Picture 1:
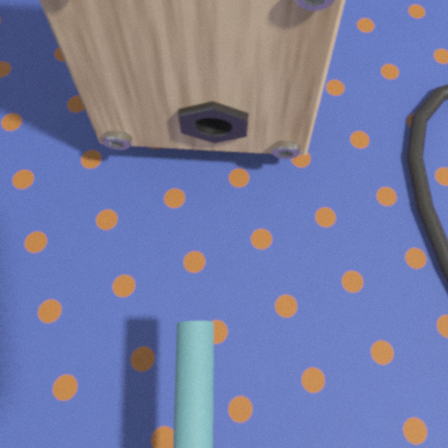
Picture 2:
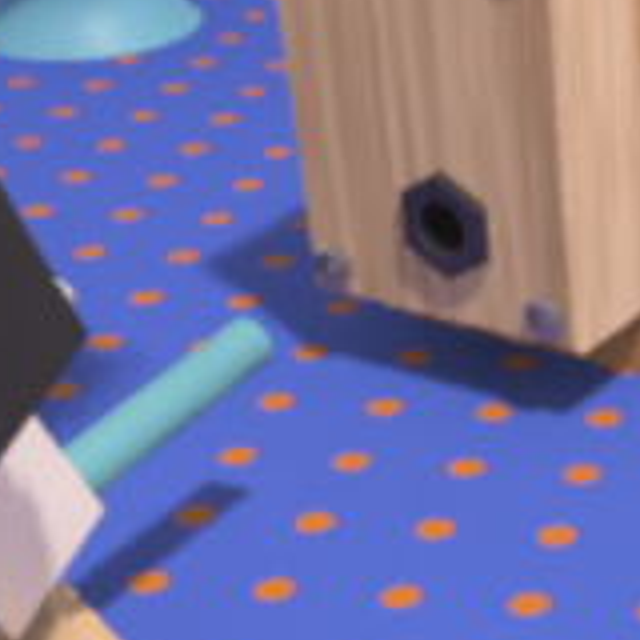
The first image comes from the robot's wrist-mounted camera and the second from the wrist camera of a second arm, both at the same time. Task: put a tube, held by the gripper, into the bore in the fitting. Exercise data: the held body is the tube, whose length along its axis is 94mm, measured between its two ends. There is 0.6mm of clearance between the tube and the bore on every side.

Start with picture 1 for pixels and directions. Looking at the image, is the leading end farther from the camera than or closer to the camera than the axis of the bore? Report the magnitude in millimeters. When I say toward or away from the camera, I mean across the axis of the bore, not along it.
1 mm farther
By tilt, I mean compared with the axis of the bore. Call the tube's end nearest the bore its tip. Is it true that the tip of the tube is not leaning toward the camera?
No
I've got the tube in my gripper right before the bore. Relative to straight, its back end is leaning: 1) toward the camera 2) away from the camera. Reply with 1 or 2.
2
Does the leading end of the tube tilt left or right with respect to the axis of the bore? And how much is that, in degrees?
4 degrees left
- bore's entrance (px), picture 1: (213, 127)
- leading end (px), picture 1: (195, 322)
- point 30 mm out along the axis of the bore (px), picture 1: (201, 261)
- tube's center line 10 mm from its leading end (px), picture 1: (194, 379)
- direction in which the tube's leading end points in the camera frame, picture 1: [-0.03, -0.92, 0.40]
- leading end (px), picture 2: (250, 341)
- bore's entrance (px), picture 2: (440, 228)
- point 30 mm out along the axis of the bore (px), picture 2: (308, 303)
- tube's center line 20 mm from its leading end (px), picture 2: (154, 415)
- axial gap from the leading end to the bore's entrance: 42 mm
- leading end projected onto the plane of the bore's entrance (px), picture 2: (440, 233)
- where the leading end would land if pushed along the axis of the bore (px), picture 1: (212, 128)
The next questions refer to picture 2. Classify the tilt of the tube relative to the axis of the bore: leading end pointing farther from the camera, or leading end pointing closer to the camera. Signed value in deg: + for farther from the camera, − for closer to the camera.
1
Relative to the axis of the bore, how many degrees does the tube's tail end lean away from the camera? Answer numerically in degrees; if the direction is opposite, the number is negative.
-1
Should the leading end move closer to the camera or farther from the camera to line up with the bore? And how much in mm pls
1 mm closer
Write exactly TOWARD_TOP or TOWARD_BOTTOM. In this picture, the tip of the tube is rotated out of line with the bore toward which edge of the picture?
TOWARD_TOP
